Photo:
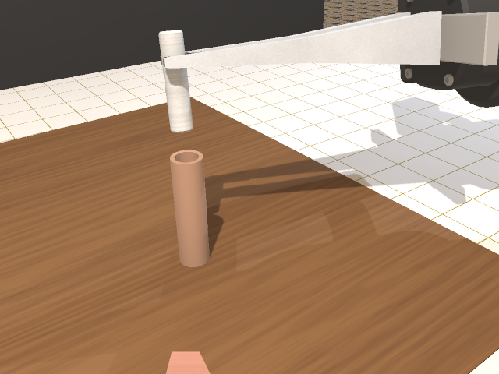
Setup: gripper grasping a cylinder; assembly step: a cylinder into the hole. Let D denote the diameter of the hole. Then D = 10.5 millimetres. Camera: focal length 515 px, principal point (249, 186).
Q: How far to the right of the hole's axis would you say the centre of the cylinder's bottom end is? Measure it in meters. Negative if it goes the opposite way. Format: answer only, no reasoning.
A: -0.0009
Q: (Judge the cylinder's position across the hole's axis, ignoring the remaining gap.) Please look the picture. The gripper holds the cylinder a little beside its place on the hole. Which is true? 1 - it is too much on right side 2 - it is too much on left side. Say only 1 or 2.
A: 2
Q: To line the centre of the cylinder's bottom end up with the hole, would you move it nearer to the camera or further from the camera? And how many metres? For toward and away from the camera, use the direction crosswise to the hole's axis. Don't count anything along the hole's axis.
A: 0.0044 m nearer
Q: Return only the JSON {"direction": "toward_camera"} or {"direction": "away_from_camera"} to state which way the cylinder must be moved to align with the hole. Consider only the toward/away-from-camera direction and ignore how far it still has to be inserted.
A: {"direction": "toward_camera"}
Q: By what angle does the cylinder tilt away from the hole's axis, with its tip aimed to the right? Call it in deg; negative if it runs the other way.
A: +2
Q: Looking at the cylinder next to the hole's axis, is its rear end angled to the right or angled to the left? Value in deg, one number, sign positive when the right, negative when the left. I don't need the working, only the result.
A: -2
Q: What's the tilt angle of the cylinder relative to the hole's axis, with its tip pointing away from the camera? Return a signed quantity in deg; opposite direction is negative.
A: -11
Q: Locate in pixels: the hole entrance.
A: (186, 156)
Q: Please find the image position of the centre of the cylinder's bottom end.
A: (182, 130)
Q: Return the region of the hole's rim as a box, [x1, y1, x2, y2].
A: [174, 151, 198, 162]
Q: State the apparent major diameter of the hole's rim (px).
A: 24
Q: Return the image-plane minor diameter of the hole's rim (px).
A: 10
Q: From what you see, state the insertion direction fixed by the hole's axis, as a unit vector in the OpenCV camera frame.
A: [0.01, 0.87, 0.49]
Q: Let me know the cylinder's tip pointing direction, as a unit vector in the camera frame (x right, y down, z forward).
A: [0.08, 0.95, 0.31]
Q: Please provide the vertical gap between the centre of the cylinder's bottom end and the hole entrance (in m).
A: 0.0104
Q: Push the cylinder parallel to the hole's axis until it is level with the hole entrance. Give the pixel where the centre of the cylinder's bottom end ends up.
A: (184, 152)
